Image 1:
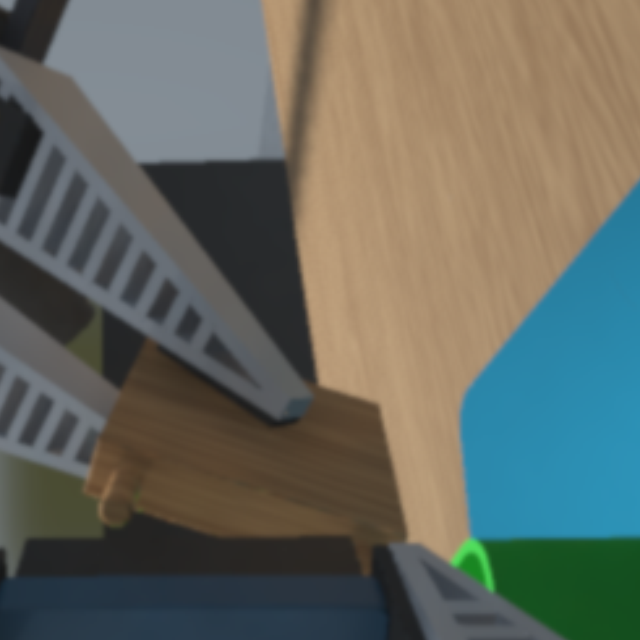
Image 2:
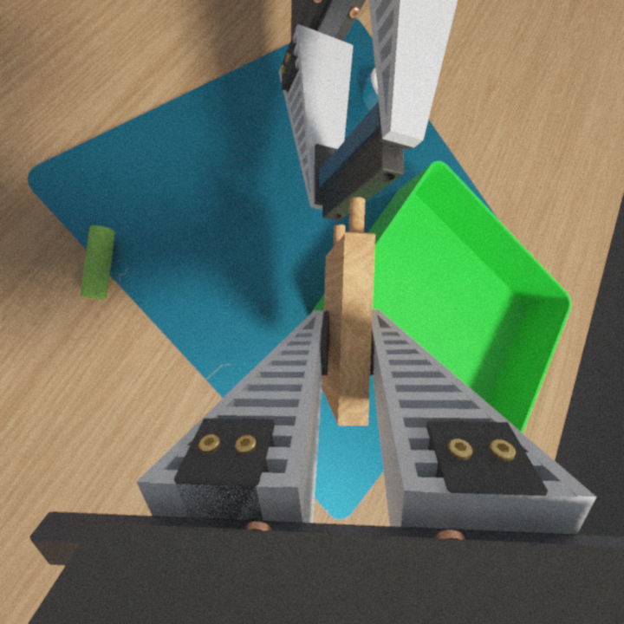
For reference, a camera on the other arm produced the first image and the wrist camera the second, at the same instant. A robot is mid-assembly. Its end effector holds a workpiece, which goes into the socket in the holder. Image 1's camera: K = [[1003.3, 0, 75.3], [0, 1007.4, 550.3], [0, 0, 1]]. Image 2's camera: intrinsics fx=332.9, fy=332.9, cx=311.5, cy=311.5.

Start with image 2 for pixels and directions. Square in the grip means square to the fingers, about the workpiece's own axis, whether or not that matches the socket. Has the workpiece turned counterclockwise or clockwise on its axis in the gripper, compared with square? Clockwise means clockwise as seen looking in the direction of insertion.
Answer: clockwise
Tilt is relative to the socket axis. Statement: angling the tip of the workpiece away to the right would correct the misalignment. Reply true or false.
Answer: false
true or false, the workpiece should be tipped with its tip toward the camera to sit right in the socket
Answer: false
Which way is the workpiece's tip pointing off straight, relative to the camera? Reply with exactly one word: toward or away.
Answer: toward
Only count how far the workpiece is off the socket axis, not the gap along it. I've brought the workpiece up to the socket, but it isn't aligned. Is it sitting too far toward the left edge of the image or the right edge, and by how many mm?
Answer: The left edge, 4.0 mm
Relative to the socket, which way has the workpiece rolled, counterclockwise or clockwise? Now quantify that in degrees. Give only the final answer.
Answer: 18° counterclockwise
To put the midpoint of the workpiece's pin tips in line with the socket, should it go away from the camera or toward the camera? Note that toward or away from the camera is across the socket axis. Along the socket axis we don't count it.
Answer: toward
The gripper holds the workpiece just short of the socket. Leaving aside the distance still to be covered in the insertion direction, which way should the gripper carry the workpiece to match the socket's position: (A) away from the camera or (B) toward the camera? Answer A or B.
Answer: B
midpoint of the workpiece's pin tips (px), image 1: (237, 552)
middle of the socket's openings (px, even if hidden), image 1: (185, 562)
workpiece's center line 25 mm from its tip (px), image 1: (244, 489)
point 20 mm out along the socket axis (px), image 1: (185, 507)
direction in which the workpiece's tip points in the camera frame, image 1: [-0.19, 0.45, -0.87]
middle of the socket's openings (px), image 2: (356, 199)
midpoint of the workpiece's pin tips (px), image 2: (347, 213)
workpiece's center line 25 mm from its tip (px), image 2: (345, 271)
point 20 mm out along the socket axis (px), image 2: (357, 247)
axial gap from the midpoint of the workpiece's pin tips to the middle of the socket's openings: 3.1 mm
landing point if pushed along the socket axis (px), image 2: (347, 206)
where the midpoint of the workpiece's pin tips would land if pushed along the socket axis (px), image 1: (238, 561)
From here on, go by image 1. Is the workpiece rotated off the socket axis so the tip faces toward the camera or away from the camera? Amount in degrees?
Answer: 1° toward
